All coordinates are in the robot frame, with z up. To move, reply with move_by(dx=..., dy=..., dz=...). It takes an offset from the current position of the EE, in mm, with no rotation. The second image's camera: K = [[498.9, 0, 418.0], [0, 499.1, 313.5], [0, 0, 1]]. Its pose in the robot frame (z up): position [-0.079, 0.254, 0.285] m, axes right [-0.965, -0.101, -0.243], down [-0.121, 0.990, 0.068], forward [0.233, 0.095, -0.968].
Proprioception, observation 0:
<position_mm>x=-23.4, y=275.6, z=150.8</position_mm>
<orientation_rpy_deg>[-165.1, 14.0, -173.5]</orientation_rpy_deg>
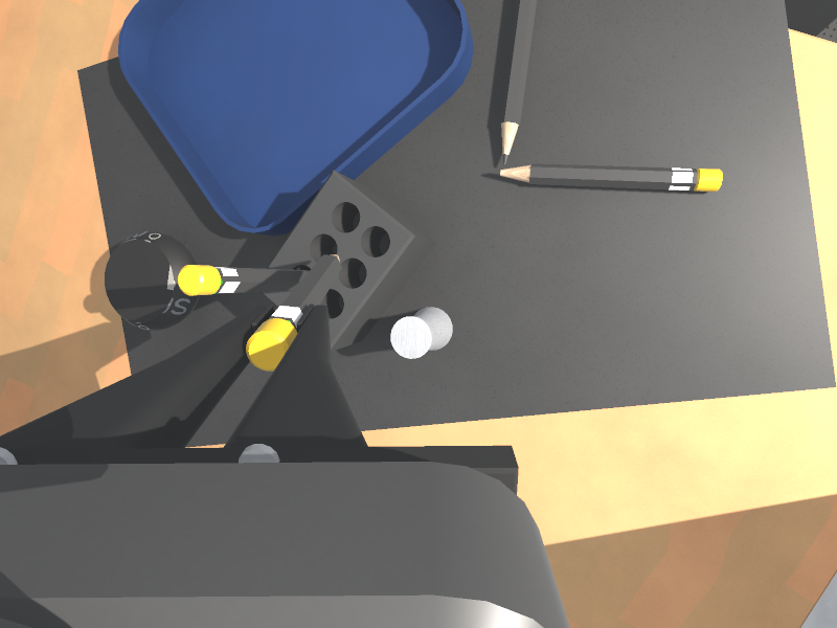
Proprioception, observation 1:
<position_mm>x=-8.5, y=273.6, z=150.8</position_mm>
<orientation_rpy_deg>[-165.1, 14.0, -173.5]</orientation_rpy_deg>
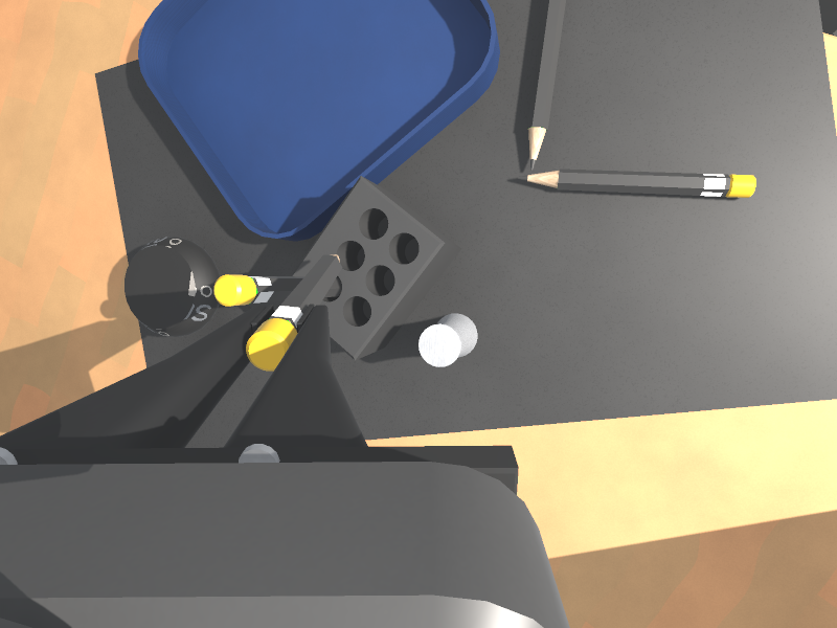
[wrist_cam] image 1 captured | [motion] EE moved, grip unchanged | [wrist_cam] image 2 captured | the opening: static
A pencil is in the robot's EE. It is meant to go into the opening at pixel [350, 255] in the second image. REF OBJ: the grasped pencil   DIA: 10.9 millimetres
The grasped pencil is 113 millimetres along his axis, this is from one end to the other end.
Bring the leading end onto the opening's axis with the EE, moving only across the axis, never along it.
move_by(dx=1.1, dy=-0.5, dz=0.0)
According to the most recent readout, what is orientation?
[-165.1, 14.0, -173.5]
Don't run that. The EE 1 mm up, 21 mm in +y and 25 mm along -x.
move_by(dx=-25.0, dy=21.0, dz=1.0)
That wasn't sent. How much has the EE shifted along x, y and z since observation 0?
x=14.9, y=-2.0, z=0.0
